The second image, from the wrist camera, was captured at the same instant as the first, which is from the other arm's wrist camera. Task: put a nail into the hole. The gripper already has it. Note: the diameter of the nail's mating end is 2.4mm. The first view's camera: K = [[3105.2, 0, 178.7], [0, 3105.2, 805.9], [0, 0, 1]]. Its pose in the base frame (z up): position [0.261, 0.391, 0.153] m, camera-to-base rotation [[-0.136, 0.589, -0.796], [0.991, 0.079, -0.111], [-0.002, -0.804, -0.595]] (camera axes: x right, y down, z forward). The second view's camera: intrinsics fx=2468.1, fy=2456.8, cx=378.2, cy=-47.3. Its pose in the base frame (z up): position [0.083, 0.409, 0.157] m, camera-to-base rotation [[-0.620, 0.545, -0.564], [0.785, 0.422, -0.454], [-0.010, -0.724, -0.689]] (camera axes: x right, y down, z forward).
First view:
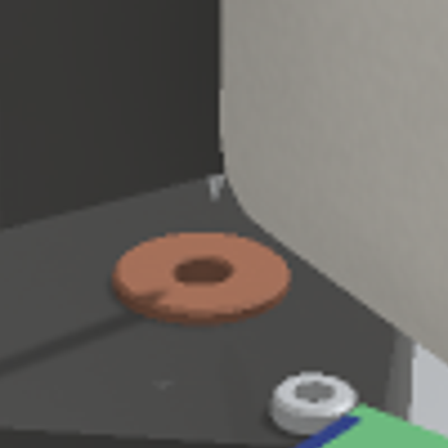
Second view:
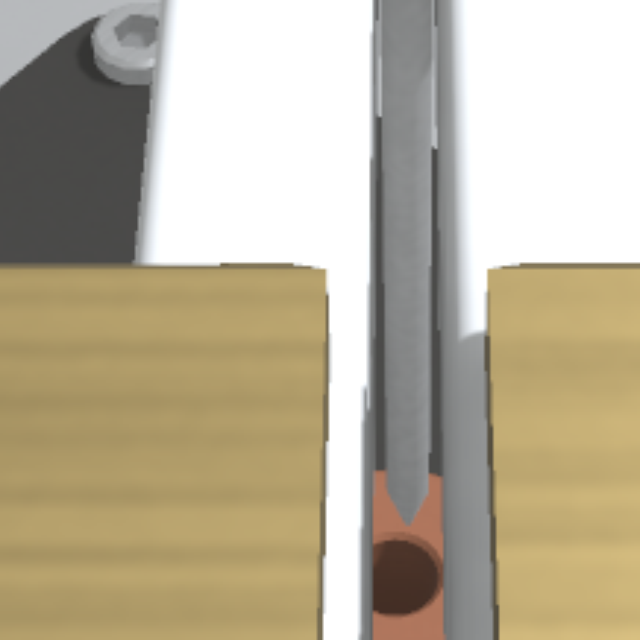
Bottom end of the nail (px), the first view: (215, 198)
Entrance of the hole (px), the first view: (201, 269)
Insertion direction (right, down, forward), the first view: [0.00, 0.80, 0.59]
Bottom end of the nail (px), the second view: (407, 523)
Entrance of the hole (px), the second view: (394, 574)
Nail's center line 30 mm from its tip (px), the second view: (406, 170)
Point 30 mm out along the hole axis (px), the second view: (391, 245)
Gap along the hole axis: 7 mm
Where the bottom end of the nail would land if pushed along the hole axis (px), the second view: (408, 590)
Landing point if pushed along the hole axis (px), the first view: (215, 272)

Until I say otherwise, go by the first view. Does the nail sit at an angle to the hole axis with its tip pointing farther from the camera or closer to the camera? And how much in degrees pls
Can't tell exactly from this view: probably between 7 deg closer and 25 deg farther. I'd look again from closer, or from another side.

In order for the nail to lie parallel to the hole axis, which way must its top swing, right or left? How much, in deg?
Hard to tell from this view: somewhere between 25 deg left and 6 deg right. I'd look again from closer, or from another side.

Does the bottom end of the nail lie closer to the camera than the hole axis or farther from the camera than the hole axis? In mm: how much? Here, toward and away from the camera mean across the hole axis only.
Closer, 1 mm
